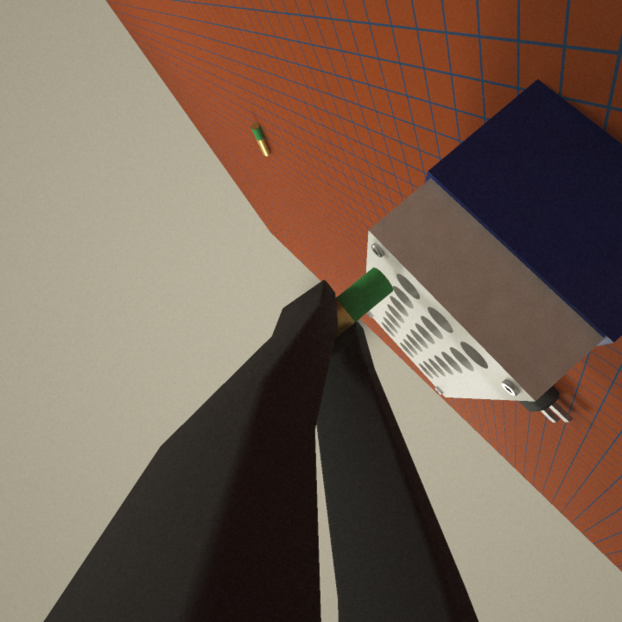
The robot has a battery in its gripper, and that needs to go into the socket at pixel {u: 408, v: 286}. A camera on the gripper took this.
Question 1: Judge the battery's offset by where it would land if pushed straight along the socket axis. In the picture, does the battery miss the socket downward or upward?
It misses upward in the picture.

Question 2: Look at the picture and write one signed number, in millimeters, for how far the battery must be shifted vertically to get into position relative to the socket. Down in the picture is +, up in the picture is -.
+7 mm

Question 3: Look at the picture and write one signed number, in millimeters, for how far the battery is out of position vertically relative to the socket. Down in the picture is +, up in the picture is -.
-7 mm
